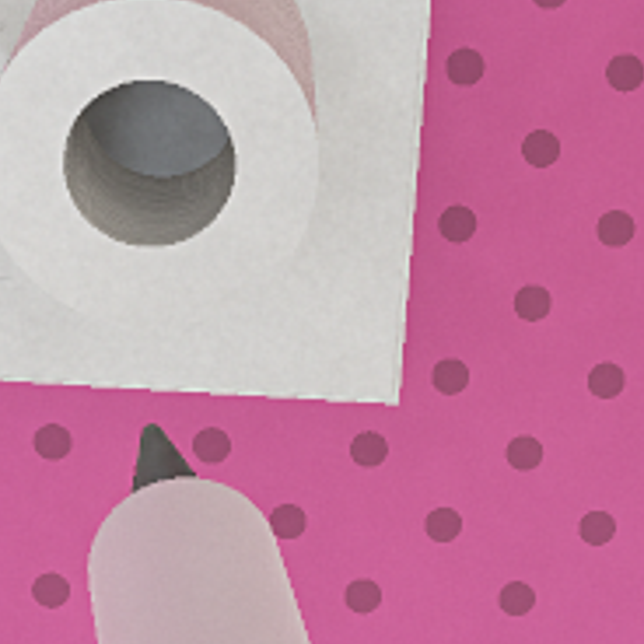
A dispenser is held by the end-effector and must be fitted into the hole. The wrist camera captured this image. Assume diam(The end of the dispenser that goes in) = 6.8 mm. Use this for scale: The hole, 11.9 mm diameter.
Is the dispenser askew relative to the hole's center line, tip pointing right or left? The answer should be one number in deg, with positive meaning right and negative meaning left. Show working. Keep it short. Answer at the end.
Tip at x=152, y=434
30 mm back along its center line: x=194, y=612
If it were straight, that would be at x=129, y=612
The difference has a component of 65.0 px right
At about 19.5 px/mm, that's 65.0 / 19.5 = 3.3 mm
Its rear end leans asin(3.3 / 30) = 6° that way, so its tip points left
So: -6
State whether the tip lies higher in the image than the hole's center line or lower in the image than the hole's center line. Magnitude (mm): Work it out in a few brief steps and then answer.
Tip at x=152, y=434, hole at x=149, y=164
Gap along the axis ≈ 27.0 mm
Pushed straight in, it lands at x=167, y=316
Its miss has a component of 153.0 px toward the bottom of the picture
Scale that way ≈ 13.9 px/mm
Offset = 153.0 / 13.9 = 11.0 mm
So: 11.0 mm lower
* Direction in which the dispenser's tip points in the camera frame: [-0.20, -0.27, 0.94]
